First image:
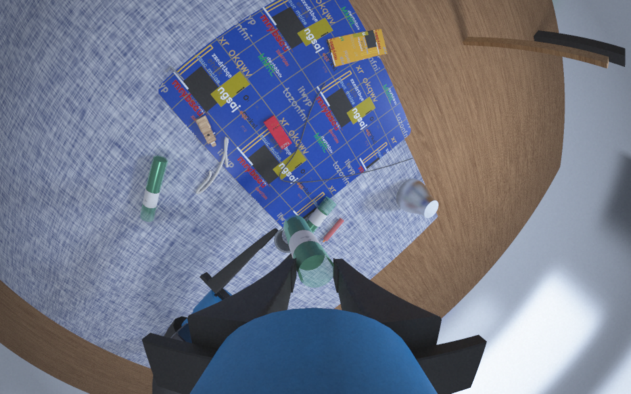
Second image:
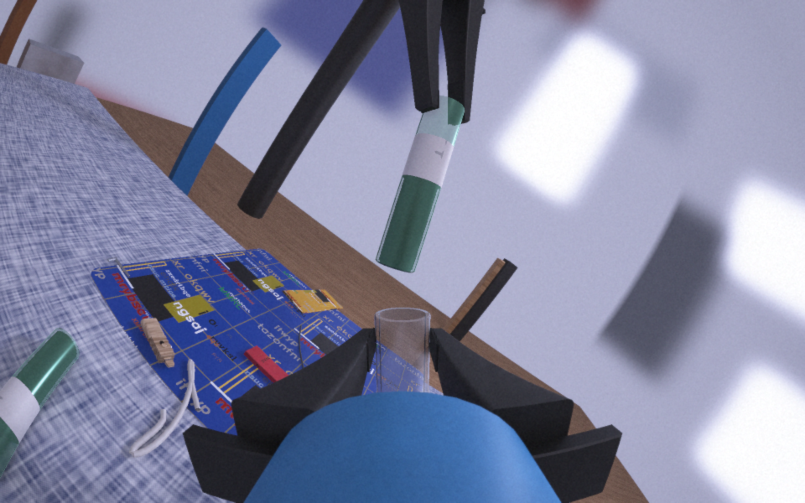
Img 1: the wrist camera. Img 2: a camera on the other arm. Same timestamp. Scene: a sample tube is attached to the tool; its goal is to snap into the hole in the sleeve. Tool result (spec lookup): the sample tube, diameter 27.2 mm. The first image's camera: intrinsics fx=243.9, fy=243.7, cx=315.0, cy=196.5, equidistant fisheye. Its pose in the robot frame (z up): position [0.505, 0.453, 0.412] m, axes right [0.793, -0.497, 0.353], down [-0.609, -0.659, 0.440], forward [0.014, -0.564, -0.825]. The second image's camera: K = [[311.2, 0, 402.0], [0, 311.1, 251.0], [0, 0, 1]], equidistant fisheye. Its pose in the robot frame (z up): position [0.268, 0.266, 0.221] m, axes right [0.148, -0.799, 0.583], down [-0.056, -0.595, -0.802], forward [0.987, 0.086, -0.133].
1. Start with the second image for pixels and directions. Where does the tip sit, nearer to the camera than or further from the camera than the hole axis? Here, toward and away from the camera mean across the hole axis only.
further

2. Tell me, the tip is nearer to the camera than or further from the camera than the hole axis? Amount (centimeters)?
further, 2.4 cm

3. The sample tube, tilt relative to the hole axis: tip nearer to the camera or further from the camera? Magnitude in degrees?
0°
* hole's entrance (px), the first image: x=286, y=240
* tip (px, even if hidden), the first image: x=294, y=226
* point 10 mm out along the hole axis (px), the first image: x=285, y=241
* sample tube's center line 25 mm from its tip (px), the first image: x=297, y=232
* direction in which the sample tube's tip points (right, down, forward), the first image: [-0.21, -0.17, 0.96]
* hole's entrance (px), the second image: x=402, y=313
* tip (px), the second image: x=394, y=267
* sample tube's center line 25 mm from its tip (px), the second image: x=406, y=230
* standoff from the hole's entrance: 2.6 cm
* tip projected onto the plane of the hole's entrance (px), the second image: x=394, y=304
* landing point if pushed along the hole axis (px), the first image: x=296, y=224

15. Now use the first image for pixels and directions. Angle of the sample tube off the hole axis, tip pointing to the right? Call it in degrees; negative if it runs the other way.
-13

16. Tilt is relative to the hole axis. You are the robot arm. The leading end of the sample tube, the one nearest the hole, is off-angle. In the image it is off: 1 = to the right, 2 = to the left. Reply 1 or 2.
2
